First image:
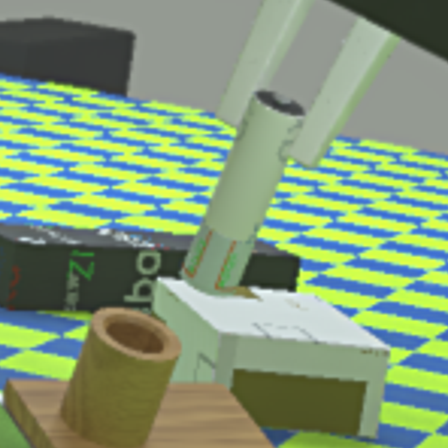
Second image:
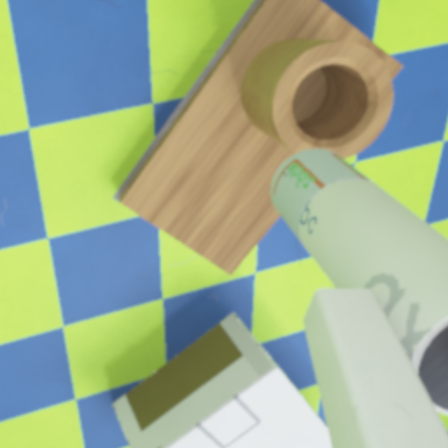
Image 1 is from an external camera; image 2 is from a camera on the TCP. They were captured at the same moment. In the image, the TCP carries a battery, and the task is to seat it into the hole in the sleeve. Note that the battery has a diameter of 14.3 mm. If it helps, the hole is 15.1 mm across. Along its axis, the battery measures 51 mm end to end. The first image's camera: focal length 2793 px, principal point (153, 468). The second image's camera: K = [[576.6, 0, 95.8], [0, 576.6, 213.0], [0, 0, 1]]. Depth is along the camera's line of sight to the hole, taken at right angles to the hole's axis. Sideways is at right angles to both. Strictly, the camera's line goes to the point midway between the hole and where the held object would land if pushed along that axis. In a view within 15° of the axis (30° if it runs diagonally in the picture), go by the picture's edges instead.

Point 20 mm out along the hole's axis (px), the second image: (380, 119)
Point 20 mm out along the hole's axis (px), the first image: (162, 265)

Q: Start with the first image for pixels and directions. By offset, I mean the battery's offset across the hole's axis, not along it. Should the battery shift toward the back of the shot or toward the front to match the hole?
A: Toward the front

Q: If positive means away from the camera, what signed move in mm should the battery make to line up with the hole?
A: -9.3 mm
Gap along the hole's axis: 14.9 mm
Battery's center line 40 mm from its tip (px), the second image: (430, 308)
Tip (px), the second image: (310, 186)
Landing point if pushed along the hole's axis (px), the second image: (284, 166)
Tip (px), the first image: (206, 284)

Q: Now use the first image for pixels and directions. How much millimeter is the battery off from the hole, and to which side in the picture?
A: 11.9 mm to the right
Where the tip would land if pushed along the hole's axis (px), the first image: (187, 335)
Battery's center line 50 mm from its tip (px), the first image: (280, 102)
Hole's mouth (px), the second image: (332, 103)
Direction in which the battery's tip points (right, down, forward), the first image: [-0.35, 0.84, 0.42]

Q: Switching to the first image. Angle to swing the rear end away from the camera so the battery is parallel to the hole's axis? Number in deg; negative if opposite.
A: -5
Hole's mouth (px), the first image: (136, 333)
